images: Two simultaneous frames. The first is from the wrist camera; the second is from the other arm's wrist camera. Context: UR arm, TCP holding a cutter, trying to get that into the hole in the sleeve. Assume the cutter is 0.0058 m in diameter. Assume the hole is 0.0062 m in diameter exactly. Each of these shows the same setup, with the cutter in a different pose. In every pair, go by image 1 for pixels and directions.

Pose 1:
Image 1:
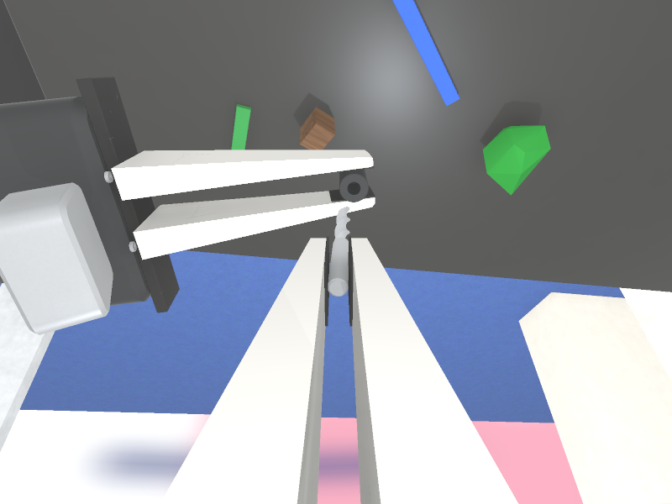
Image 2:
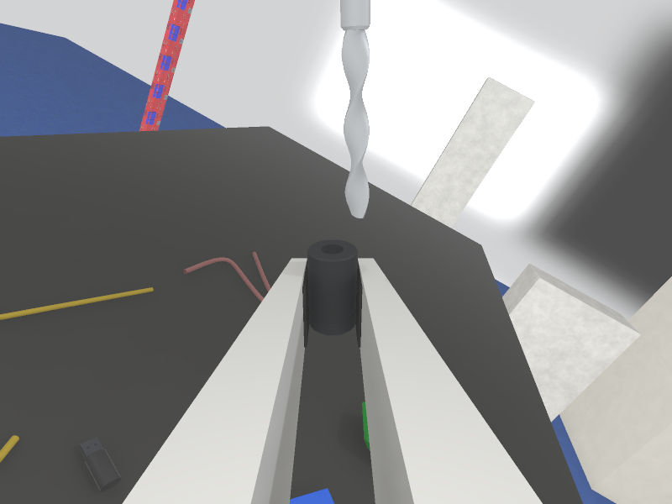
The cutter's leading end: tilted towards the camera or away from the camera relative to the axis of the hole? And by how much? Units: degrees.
2° away
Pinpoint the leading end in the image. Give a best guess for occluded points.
(344, 210)
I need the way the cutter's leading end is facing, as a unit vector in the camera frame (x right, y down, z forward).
[0.05, -0.41, 0.91]
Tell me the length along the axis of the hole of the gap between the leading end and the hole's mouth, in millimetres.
12

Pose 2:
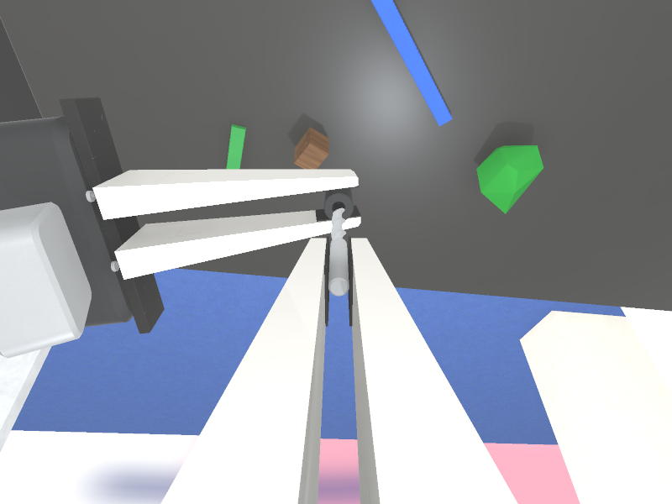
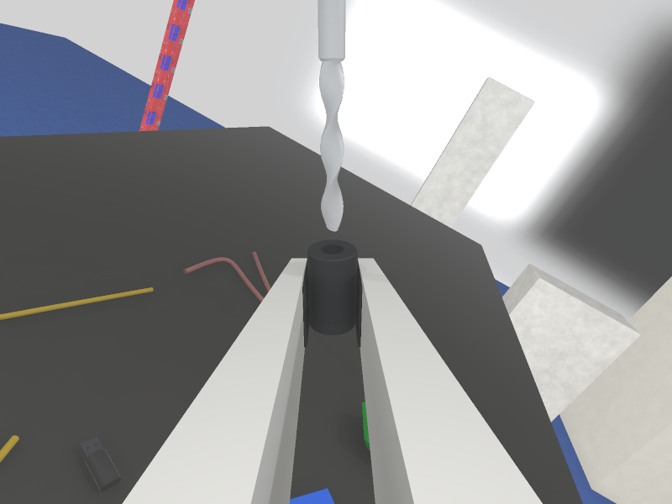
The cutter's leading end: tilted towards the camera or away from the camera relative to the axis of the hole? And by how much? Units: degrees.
0°
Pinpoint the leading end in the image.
(338, 211)
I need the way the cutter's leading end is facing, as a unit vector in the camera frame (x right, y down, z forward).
[0.01, -0.40, 0.92]
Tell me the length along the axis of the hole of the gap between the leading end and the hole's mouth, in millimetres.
6

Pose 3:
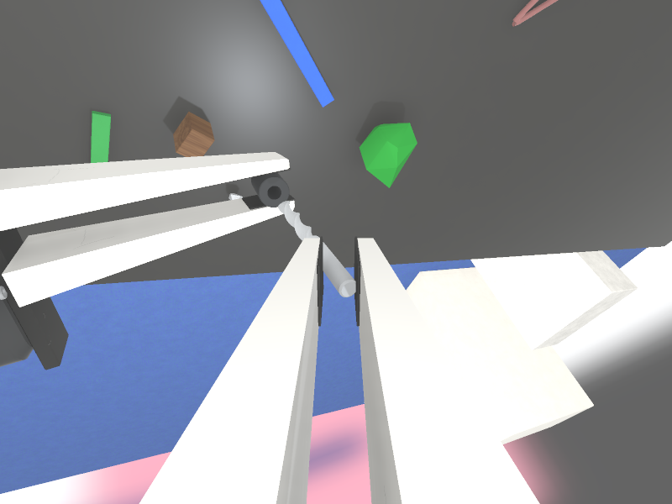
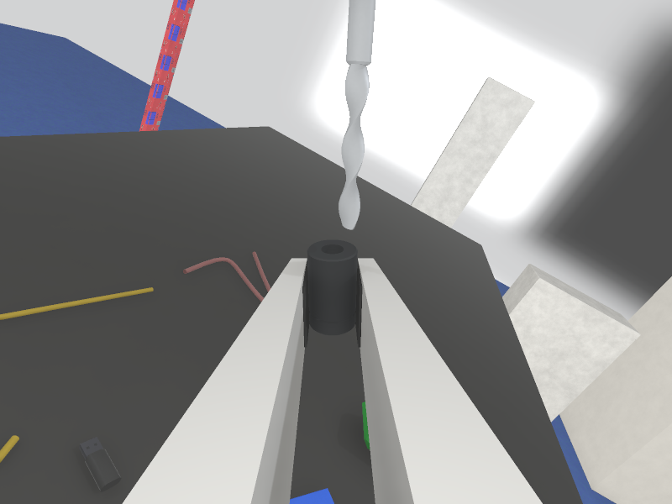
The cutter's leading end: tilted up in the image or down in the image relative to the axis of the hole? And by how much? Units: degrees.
2° up
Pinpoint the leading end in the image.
(283, 204)
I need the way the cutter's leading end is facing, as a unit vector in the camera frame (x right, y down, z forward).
[-0.36, -0.44, 0.82]
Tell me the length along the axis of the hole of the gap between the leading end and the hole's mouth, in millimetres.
6

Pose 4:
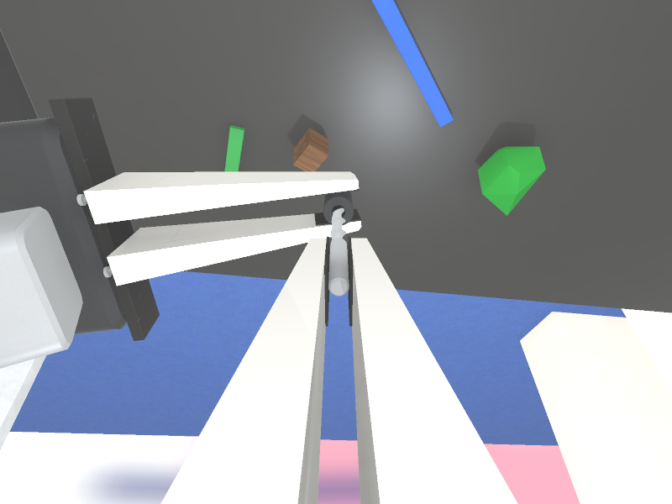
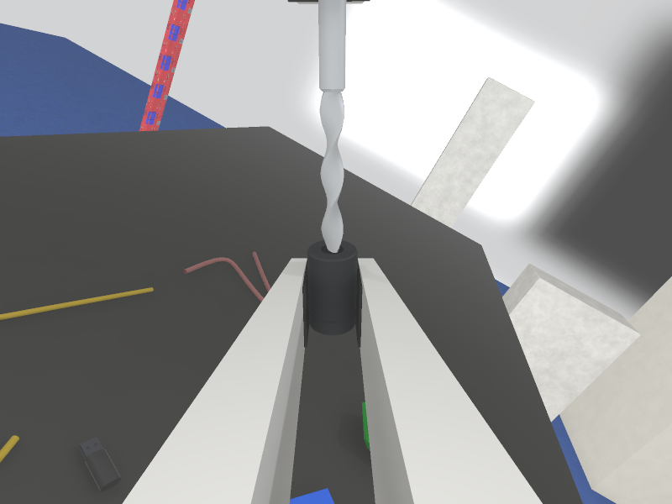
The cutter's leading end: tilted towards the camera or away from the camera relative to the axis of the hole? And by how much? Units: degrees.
0°
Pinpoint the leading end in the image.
(338, 211)
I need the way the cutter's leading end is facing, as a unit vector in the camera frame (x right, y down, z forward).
[0.01, -0.40, 0.92]
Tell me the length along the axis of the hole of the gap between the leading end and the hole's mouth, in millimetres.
0

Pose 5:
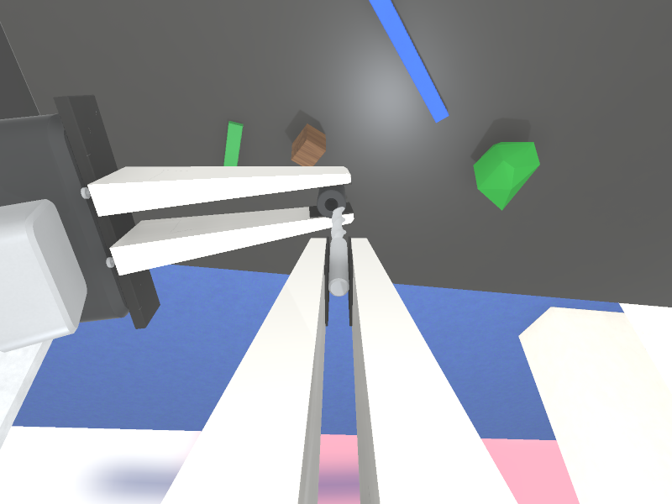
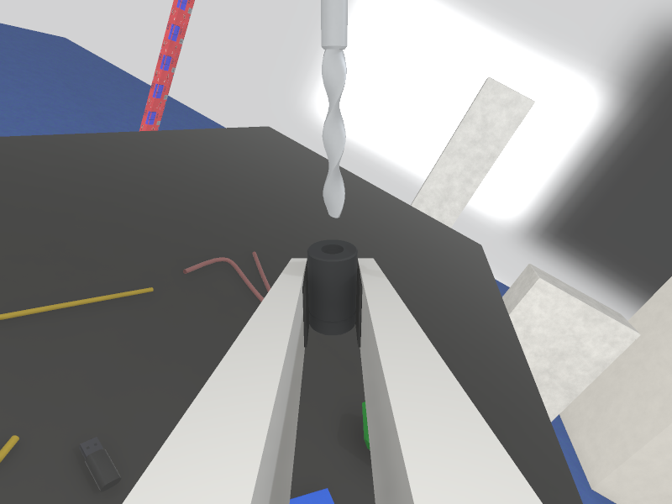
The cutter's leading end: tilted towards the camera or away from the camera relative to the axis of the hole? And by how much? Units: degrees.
0°
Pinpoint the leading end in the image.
(338, 210)
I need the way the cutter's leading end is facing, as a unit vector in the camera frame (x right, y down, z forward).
[0.01, -0.41, 0.91]
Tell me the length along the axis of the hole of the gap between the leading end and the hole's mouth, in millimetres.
9
